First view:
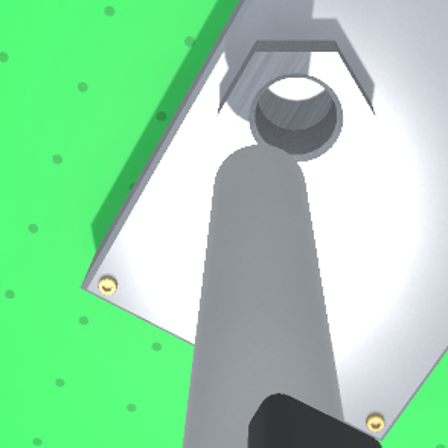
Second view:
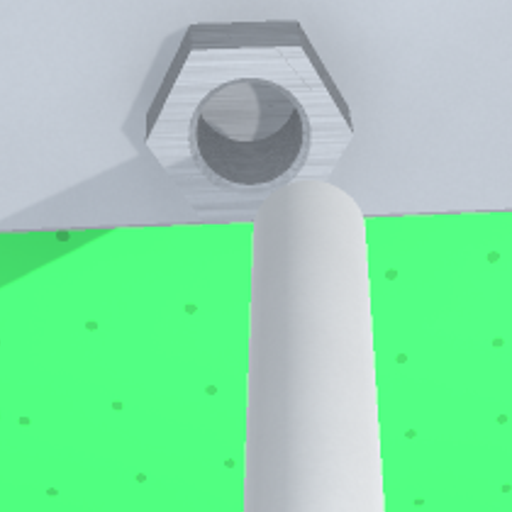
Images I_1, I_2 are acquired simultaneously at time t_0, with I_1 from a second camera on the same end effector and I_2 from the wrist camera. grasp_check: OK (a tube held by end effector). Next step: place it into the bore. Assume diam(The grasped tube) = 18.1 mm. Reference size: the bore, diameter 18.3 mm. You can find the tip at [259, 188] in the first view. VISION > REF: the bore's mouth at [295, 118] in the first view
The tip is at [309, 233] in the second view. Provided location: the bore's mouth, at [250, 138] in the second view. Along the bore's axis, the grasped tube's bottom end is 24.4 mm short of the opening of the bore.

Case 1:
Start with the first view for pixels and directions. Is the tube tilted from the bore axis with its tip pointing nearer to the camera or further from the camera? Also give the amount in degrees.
Further, 3°
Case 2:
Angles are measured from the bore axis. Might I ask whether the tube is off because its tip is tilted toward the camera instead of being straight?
No
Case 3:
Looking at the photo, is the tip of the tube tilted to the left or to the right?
To the left.
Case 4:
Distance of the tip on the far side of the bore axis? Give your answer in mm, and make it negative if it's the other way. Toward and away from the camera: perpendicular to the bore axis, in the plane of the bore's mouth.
+5.6
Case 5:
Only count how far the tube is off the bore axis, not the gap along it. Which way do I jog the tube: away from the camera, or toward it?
toward
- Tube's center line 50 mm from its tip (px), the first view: [262, 326]
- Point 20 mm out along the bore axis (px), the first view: [297, 153]
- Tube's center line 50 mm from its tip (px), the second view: [312, 427]
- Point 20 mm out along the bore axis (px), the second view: [254, 199]
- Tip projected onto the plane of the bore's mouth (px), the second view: [299, 157]
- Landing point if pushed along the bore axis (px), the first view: [262, 141]
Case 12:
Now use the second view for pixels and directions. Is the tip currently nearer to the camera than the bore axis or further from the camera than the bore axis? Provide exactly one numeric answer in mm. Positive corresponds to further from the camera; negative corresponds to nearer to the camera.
+4.2
